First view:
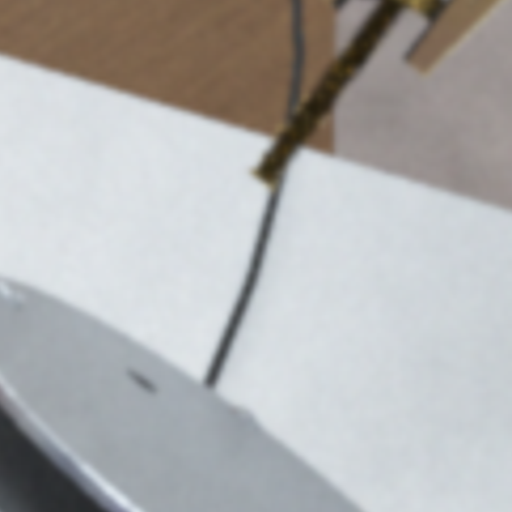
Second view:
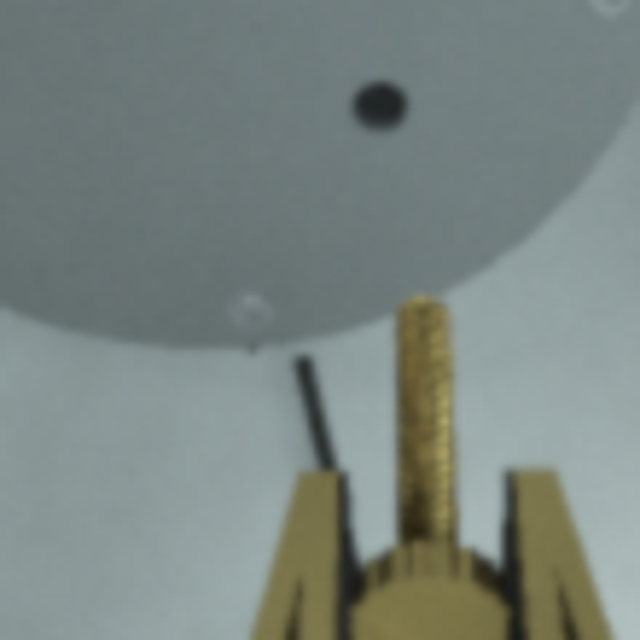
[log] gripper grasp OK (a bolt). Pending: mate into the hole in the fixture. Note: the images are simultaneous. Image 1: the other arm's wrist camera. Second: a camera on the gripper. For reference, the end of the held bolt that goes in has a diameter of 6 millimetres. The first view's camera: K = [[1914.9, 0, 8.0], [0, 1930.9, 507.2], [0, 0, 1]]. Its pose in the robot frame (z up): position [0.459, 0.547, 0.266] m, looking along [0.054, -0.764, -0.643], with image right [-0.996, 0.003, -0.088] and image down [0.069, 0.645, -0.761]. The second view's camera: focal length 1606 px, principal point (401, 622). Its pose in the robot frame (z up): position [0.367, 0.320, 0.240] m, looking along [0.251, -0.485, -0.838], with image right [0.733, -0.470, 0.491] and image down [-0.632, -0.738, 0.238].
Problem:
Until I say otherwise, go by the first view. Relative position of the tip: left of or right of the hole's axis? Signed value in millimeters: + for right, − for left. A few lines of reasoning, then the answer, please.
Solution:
Tip at (260, 181), hole at (142, 381)
Gap along the axis ≈ 39.9 mm
Pushed straight in, it lands at (122, 368)
Its miss has a component of 23.7 px left
Scale that way ≈ 5.68 px/mm
Offset = 23.7 / 5.68 = 4.2 mm
Final answer: -4.2
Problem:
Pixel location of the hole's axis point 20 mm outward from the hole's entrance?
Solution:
(210, 290)
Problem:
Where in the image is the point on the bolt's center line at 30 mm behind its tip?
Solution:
(372, 33)
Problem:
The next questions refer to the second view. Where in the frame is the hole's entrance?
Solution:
(380, 107)
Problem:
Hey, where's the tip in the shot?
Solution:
(422, 316)
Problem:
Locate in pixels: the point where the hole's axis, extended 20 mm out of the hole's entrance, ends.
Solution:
(381, 210)
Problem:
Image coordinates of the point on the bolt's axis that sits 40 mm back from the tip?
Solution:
(429, 619)
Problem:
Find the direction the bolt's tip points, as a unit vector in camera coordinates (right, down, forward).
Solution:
[-0.01, -0.78, 0.62]
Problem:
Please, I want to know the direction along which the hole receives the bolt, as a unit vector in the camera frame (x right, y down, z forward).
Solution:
[-0.02, -0.78, 0.63]
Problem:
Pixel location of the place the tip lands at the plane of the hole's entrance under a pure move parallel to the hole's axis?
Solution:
(414, 95)
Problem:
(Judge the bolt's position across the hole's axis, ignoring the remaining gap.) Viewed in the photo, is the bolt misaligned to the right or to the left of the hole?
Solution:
Right
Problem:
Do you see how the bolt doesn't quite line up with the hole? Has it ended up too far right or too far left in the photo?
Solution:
It's ended up too far right.
